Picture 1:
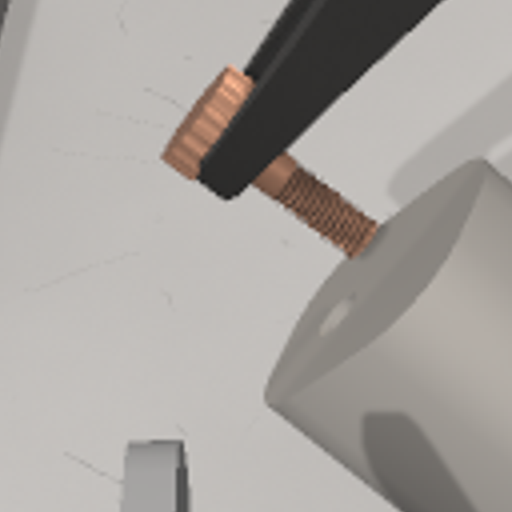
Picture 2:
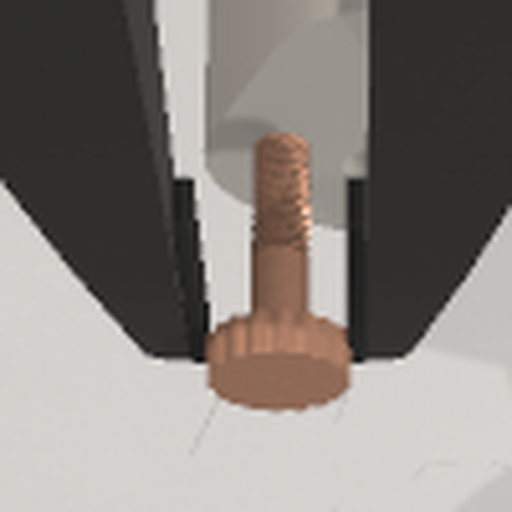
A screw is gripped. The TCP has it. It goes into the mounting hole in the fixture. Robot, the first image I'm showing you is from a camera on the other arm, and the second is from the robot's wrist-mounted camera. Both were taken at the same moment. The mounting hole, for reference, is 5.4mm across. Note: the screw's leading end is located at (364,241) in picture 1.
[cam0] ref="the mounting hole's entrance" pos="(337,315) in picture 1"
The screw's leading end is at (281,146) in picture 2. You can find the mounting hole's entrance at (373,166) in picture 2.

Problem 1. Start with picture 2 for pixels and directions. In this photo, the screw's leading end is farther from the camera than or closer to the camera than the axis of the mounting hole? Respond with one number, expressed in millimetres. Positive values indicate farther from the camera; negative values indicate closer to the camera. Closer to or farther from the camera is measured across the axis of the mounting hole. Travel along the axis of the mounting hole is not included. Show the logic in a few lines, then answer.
Picture 2: tip at (281,146), mounting hole at (373,166)
Picture 1: tip at (364,241), mounting hole at (337,315)
Let g be the gap along the axis, d the offset away from picture 2's camera, and s the offset to the right in picture 2
s ≈ -8.0 mm
In picture 2 it looks -1.8 mm out along the axis: 0.84 g + 0.55 d + 0.01 s = -1.8
In picture 1 it looks -7.8 mm across the axis (down is positive): 0.93 d + 0.37 s = -7.8
Solving: g = 1.4 mm, d = -5.2 mm
Answer: -5.2
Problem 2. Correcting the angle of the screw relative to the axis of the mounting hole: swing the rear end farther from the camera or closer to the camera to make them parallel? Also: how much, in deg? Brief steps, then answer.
Tip at (281,146)
20 mm back along its center line: (279,357)
If it were straight, that would be at (278,351)
The difference has a component of 6.4 px farther from the camera
At about 5.86 px/mm, that's 6.4 / 5.86 = 1.1 mm
Its rear end leans asin(1.1 / 20) = 3° that way, so its tip points closer to the camera
Answer: closer, 3°
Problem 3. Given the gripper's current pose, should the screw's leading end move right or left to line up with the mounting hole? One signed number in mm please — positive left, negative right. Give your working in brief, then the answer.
Tip at (281,146), mounting hole at (373,166)
Gap along the axis ≈ 1.4 mm
Pushed straight in, it lands at (281,132)
Its miss has a component of 92.2 px left
Scale that way ≈ 11.47 px/mm
Offset = 92.2 / 11.47 = 8.0 mm
Answer: -8.0
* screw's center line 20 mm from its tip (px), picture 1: (213,126)
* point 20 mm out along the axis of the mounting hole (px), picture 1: (188,191)
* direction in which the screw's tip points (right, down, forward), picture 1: [0.78, 0.56, 0.28]
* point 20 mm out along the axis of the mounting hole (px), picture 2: (375,366)
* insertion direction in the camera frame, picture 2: [0.00, -0.91, 0.41]
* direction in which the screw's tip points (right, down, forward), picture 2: [0.00, -0.93, 0.36]
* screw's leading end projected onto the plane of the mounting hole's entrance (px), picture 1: (374,250)
